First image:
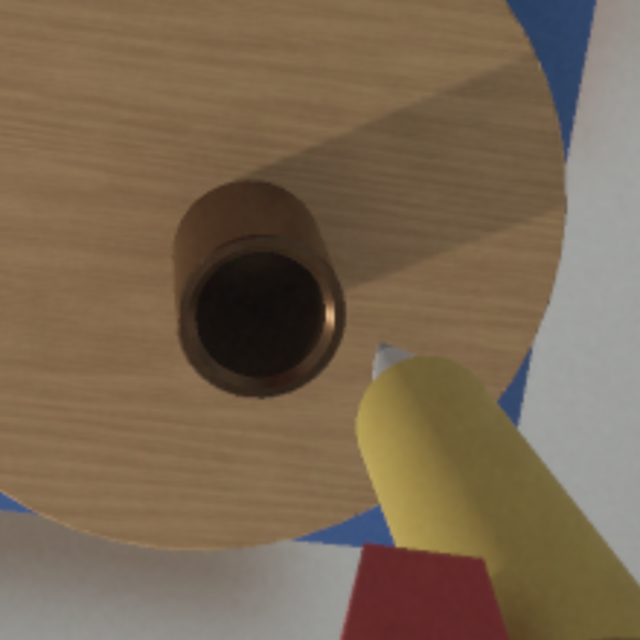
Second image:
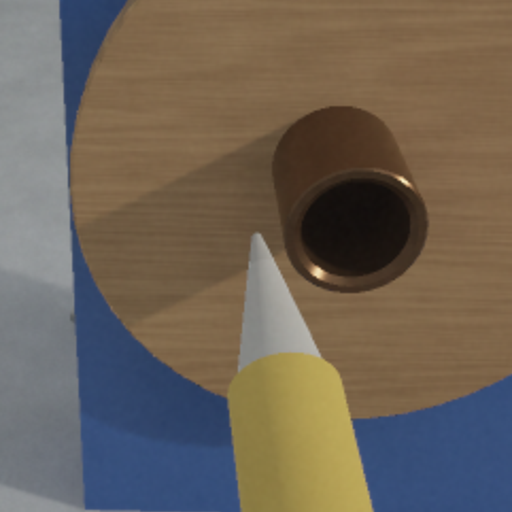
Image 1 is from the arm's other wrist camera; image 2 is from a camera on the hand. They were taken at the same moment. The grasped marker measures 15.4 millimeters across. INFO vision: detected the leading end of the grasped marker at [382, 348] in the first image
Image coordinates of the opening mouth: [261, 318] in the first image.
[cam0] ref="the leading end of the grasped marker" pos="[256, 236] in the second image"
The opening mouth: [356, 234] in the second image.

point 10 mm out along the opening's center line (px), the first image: [267, 347]
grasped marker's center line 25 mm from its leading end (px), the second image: [276, 344]
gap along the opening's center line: 3.2 mm
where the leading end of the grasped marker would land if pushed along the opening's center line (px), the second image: [255, 227]
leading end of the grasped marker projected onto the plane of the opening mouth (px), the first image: [378, 338]
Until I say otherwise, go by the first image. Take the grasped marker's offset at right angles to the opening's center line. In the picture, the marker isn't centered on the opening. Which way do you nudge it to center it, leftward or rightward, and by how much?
Leftward, 14.4 mm
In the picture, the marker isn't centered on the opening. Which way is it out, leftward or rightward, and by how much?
Rightward, 14.4 mm
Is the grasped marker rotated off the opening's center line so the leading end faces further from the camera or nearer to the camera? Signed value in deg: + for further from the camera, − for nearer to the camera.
9
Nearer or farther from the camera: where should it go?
nearer
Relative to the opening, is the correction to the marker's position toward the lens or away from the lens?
Toward the lens
